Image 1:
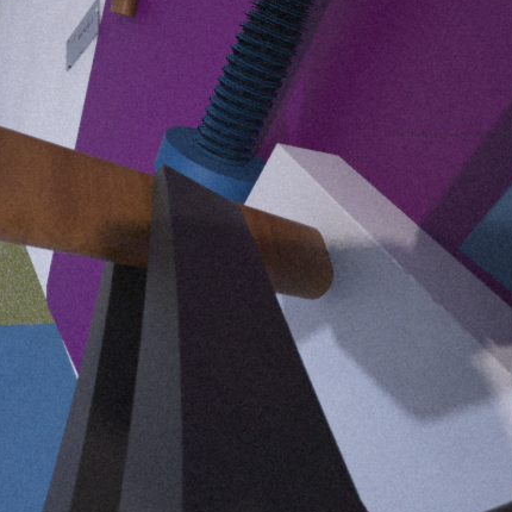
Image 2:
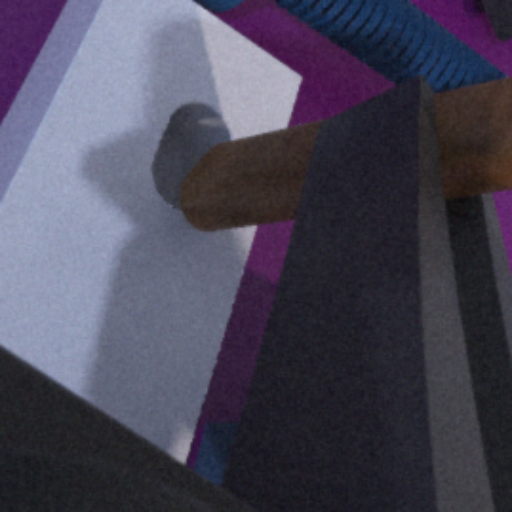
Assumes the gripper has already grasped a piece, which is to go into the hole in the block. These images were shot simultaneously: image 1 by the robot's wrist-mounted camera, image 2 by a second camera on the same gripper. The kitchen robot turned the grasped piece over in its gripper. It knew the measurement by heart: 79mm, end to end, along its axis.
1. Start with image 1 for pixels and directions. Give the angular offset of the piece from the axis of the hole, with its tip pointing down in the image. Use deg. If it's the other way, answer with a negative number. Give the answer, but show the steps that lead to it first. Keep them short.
Tip at (308, 262)
50 mm back along its center line: (128, 215)
If it were straight, that would be at (111, 252)
The difference has a component of 37.0 px up in the image
At about 5.56 px/mm, that's 37.0 / 5.56 = 6.7 mm
Its tail end leans asin(6.7 / 50) = 8° that way, so its tip points down in the image
So: 8

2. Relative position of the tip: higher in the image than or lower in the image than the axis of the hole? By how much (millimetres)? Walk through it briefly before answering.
Tip at (308, 262), hole at (301, 260)
Gap along the axis ≈ 4.3 mm
Pushed straight in, it lands at (321, 262)
Its miss has a component of 1.3 px down in the image
Scale that way ≈ 4.11 px/mm
Offset = 1.3 / 4.11 = 0.3 mm
So: Lower, 0.3 mm

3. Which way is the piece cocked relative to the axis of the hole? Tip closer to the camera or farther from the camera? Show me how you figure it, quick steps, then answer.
If it were straight, the piece would be seen about 44° from end-on
It's seen about 39° from end-on
Its tail end leans 44 - 39 = 5° closer to the camera, so its tip points farther from the camera
So: Farther

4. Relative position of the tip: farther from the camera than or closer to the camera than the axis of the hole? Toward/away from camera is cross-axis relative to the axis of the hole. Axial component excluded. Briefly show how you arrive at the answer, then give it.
Image 1: tip at (308, 262), hole at (301, 260)
Image 2: tip at (216, 186), hole at (194, 155)
Let g be the gap along the axis, d the offset away from image 1's camera, and s the offset downward in image 1
s ≈ 0.3 mm
In image 1 it looks -1.6 mm out along the axis: 0.7 g + 0.71 d = -1.6
In image 2 it looks 6.4 mm across the axis (down is positive): -0.99 d - 0.13 s = 6.4
Solving: g = 4.3 mm, d = -6.5 mm
So: Closer

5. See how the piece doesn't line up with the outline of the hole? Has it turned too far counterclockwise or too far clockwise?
clockwise

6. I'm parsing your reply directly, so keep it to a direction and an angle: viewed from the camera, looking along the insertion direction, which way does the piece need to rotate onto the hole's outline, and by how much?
counterclockwise 22°

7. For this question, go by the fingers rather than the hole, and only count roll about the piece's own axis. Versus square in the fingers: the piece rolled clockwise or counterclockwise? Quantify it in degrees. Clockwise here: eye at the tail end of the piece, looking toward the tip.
Clockwise, 13°
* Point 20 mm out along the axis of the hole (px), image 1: (237, 257)
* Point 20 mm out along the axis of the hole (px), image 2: (262, 128)
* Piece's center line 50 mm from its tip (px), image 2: (465, 139)
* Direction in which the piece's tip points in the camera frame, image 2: [-0.80, 0.20, 0.57]
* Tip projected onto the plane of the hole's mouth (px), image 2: (202, 190)
